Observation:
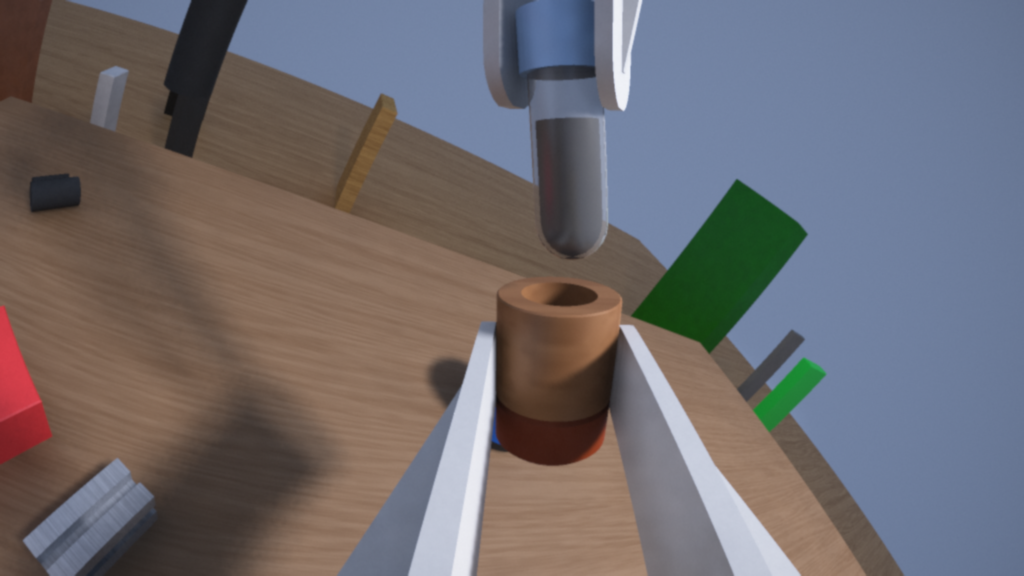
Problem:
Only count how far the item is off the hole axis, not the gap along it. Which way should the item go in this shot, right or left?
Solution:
It should go left.

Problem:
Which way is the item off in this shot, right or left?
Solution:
It's off to the right.

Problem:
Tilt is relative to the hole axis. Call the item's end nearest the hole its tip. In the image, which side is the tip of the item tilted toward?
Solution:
Right

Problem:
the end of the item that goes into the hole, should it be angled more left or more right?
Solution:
left

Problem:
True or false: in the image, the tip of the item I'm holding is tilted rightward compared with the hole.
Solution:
True
